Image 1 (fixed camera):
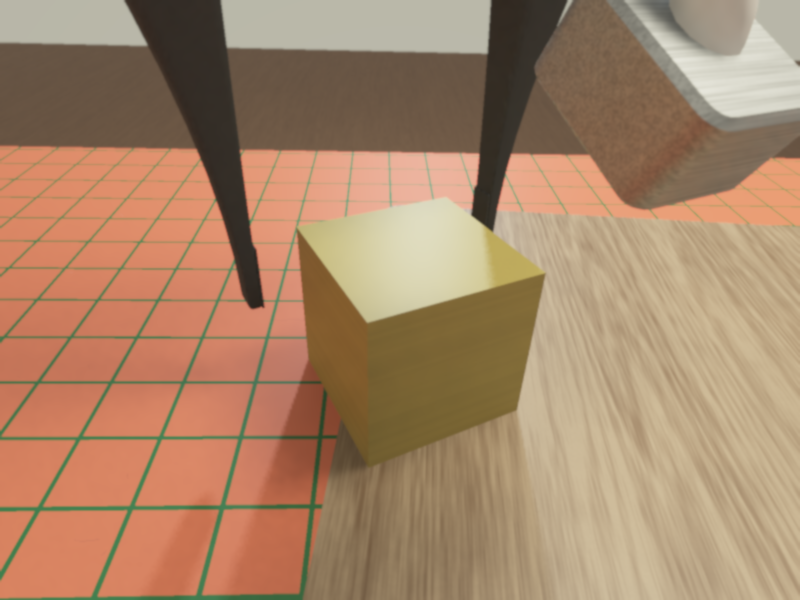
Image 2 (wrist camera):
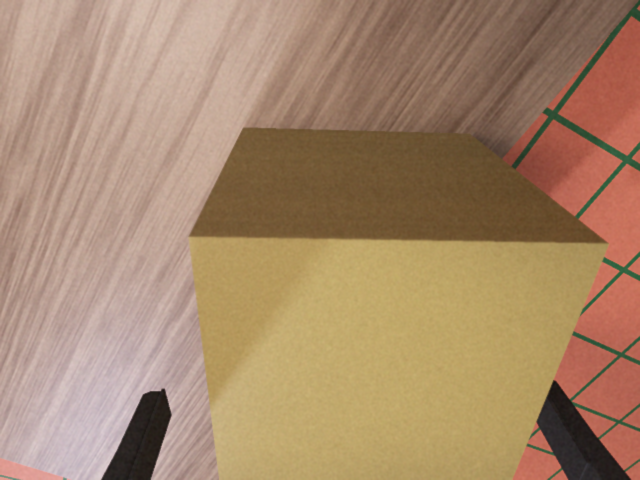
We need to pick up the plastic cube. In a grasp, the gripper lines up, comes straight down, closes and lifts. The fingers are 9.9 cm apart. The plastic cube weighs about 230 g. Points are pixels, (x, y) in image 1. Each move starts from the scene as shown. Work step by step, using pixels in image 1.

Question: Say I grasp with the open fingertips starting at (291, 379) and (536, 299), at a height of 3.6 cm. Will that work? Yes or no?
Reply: Way in: clear.
The fingers overlap it by 2.7 cm from their tips.
Width at the pads: 6.3 cm
Once gripped, the pads press on it head-on.
Weight: about 230 g
Center of mass: (410, 321), 1.4 cm horizontally from the middle of where it's gripped
The pads can hold that.
Answer: Yes

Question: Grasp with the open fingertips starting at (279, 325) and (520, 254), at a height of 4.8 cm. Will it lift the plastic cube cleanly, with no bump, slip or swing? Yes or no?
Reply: Way in: clear.
The fingers overlap it by 1.5 cm from their tips.
Width at the pads: 6.3 cm
Once gripped, the pads press on it head-on.
Weight: about 230 g
Center of mass: (410, 321), 0.1 cm horizontally from the middle of where it's gripped
The pads can hold that.
Answer: Yes

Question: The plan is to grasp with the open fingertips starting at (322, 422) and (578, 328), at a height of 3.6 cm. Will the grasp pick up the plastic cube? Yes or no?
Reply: Way in: clear.
The fingers overlap it by 2.7 cm from their tips.
They meet a corner or a slope.
That's too steep for friction to hold.
Answer: No

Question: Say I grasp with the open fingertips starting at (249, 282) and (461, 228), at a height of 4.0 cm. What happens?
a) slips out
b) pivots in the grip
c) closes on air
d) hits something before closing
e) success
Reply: Way in: clear.
Between the pads: nothing. They close 0.3 cm to the side of it.
Answer: c

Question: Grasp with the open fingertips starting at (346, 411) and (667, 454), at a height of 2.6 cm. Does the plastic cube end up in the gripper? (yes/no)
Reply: Way in: clear.
The fingers overlap it by 3.7 cm from their tips.
They only catch its edge, so the first finger pushes it aside.
Answer: no

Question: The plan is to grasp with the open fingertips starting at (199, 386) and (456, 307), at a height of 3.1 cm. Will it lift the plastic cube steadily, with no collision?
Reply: Way in: a finger hits the plastic cube at (456, 227).
Answer: No.
